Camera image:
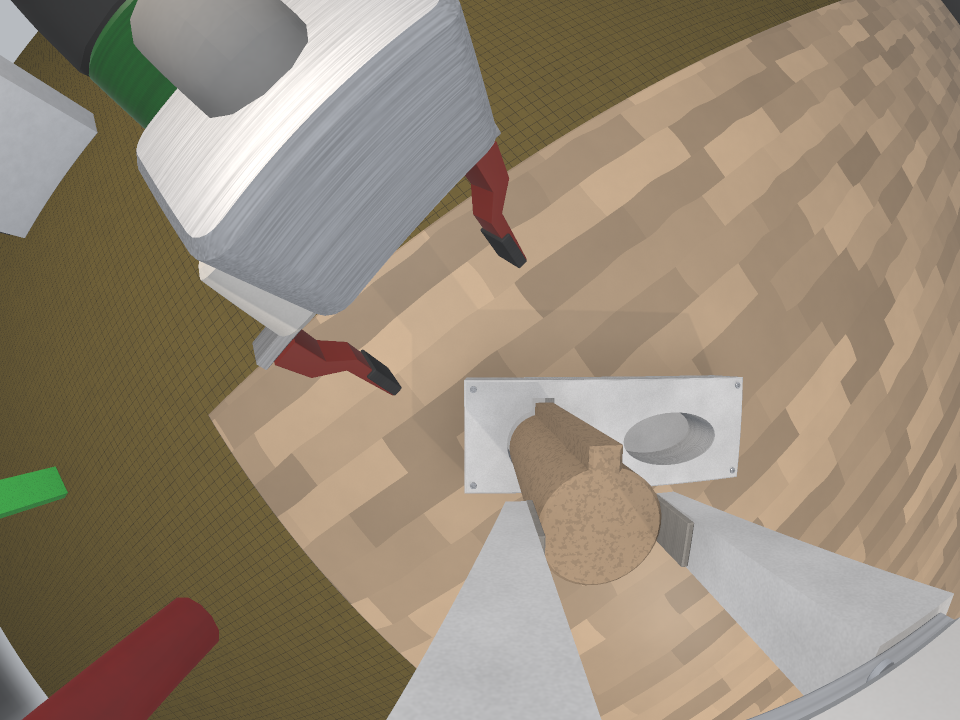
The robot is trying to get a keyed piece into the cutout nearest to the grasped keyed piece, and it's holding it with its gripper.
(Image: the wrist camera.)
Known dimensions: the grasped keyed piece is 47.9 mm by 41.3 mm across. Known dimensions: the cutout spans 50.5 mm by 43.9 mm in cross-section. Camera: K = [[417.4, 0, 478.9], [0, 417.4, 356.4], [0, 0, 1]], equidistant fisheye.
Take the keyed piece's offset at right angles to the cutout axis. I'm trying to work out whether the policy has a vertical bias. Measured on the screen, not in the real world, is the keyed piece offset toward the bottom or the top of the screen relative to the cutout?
Bottom
